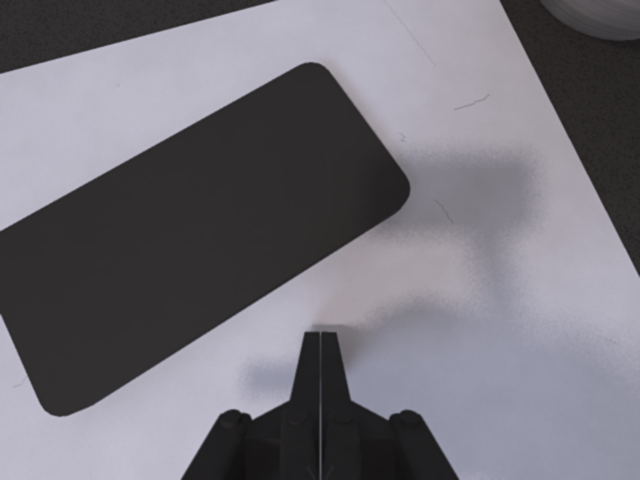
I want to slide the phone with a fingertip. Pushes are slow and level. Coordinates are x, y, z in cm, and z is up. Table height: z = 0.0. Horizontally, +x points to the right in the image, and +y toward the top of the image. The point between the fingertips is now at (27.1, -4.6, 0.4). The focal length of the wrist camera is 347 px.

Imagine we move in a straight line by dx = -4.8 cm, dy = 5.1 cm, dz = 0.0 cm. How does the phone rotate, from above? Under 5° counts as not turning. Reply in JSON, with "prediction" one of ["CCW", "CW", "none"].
{"prediction": "none"}

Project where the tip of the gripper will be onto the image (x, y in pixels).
(202, 225)

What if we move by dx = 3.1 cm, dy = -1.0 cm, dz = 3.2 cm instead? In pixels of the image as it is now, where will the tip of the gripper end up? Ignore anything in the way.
(429, 407)

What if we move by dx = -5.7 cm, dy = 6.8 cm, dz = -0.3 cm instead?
(187, 189)
